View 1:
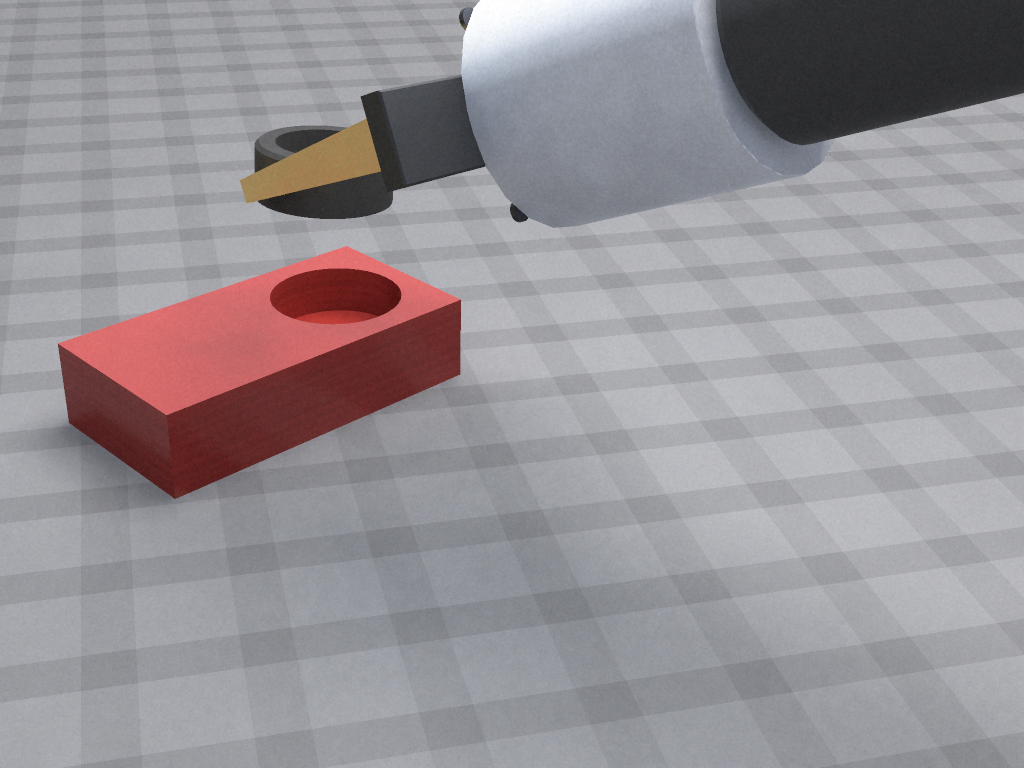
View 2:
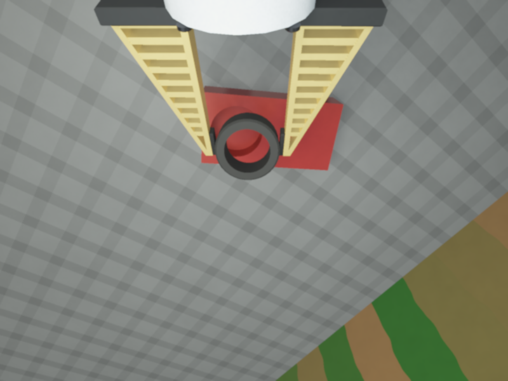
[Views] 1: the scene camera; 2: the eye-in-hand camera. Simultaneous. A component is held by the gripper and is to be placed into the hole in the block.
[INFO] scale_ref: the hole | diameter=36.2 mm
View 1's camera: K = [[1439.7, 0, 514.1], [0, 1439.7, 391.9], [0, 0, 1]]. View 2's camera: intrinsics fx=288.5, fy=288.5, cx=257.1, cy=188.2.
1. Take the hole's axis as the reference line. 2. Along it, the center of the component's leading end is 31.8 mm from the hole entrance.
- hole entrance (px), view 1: [335, 295]
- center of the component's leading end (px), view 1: [323, 196]
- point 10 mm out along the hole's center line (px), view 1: [334, 261]
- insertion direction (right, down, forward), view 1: [-0.03, 0.87, 0.49]
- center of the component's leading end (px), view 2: [248, 142]
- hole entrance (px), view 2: [236, 132]
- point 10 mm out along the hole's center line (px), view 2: [236, 137]
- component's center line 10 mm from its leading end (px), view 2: [247, 149]
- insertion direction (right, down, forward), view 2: [-0.08, -0.48, 0.87]
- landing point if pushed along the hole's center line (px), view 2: [246, 126]
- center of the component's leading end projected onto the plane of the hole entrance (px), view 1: [328, 306]

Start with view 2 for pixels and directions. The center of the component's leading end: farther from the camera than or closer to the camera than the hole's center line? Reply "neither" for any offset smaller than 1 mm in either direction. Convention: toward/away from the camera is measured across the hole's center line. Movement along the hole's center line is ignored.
closer

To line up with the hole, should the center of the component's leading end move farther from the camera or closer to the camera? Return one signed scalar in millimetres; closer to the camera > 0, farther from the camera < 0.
-3.3

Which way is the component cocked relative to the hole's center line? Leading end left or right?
right

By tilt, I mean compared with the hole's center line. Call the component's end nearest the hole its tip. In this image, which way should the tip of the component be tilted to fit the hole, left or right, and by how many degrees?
Left, 5.0 degrees

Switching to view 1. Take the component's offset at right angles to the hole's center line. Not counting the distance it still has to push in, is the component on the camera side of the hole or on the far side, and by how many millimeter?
On the camera side, 7.3 mm.

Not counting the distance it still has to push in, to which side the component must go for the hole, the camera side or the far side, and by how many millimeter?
To the far side, 7.3 mm.

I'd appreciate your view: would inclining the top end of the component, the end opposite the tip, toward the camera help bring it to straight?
Yes

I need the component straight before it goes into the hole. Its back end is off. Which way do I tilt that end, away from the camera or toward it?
Toward the camera.
